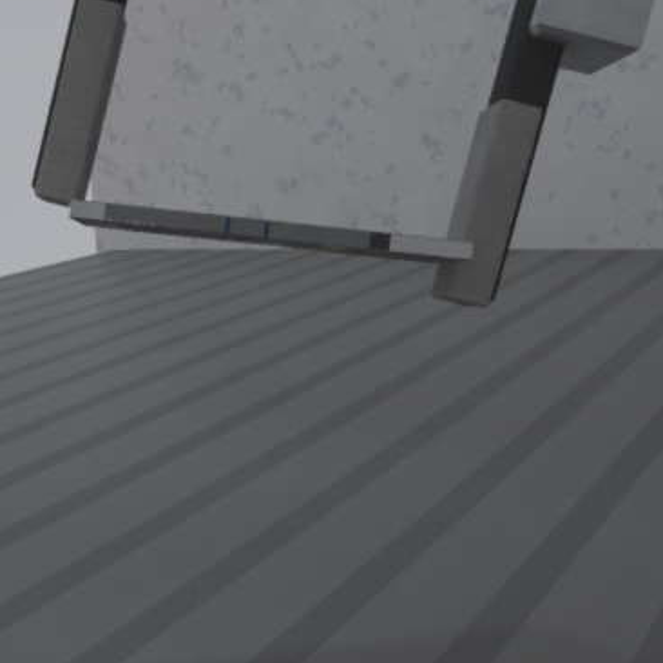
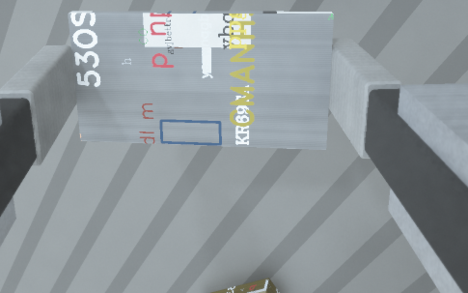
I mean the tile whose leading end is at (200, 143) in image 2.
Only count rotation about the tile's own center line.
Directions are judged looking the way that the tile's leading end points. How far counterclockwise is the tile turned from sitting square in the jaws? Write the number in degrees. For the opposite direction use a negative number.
-8
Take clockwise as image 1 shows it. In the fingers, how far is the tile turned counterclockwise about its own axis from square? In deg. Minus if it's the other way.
8
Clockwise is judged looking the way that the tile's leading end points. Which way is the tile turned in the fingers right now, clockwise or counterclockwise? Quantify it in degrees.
8° clockwise
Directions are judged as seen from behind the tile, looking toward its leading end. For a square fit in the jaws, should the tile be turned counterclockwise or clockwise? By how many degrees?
8° counterclockwise
